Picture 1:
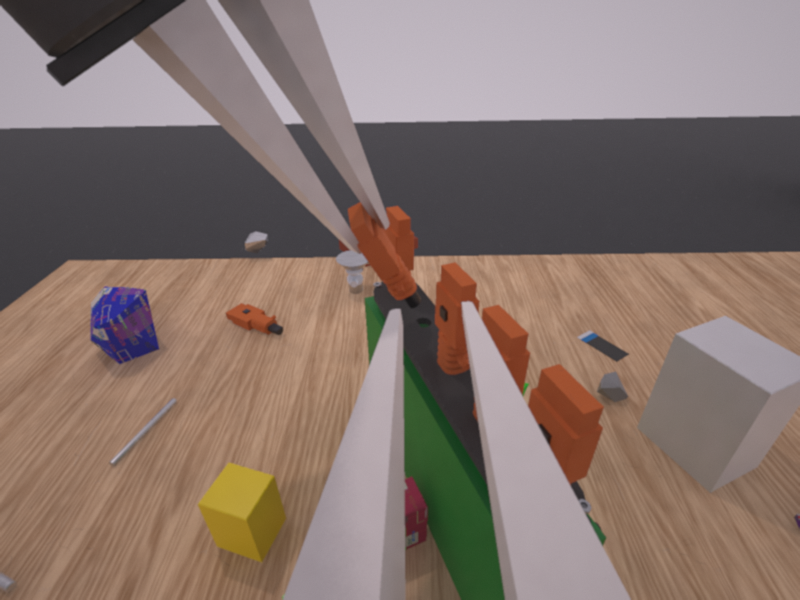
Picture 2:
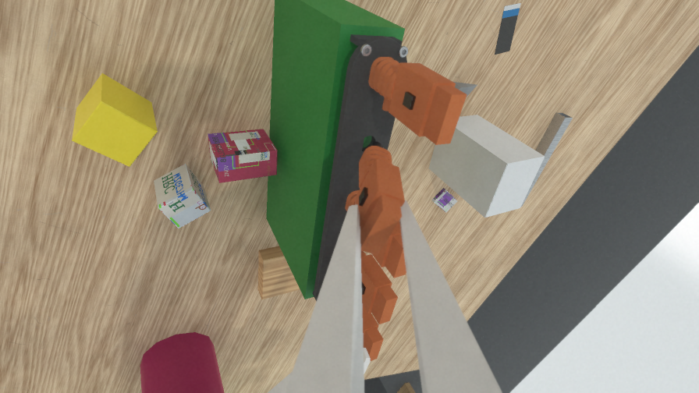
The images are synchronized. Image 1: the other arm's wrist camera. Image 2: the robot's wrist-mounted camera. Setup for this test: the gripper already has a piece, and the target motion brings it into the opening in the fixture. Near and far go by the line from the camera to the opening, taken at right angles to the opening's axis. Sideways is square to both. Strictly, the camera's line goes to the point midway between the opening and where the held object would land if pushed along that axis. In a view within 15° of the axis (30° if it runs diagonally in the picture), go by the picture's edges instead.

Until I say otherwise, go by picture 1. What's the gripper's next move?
Tilt the piece's tail end 25° right and 12° away from the camera, pivoting on its tip. Twist it 13° counterclockwise, as seen from its tail end. Move the piece 5 mm right and 2 mm toward the camera. Then guide it straight in.
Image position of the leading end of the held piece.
(413, 302)
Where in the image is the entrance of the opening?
(423, 322)
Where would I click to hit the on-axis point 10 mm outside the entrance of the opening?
(423, 308)
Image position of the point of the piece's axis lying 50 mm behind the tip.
(372, 239)
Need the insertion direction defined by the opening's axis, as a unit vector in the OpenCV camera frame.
[0.02, 0.83, 0.55]
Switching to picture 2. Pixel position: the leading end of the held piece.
(374, 149)
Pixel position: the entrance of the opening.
(367, 144)
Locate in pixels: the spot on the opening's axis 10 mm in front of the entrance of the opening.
(376, 152)
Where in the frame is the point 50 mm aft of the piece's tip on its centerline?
(378, 207)
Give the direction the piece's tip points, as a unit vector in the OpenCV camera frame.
[0.02, -0.58, 0.82]
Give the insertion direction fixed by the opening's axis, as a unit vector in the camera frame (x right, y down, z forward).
[-0.44, -0.57, 0.69]
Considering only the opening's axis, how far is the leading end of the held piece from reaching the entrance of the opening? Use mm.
13 mm
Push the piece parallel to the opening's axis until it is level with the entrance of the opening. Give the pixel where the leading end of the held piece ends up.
(362, 137)
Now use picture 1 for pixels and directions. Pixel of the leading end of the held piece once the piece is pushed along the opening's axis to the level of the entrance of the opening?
(413, 320)
